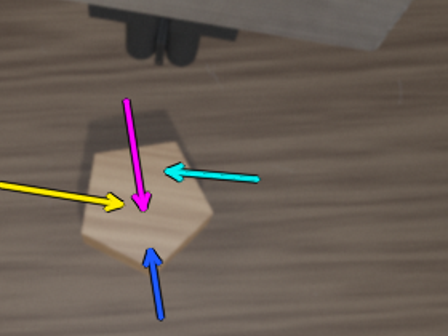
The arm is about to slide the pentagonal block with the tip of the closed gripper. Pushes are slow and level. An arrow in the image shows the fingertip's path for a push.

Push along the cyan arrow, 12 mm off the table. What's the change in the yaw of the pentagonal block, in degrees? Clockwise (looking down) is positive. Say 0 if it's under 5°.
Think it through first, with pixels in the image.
The push goes from (256, 179) to (168, 171).
In the image, it goes mostly left.
The center of mass is at (143, 208).
The push's line passes above the center of mass.
Pushing left, above the center of mass, turns it counterclockwise.
Answer: -26
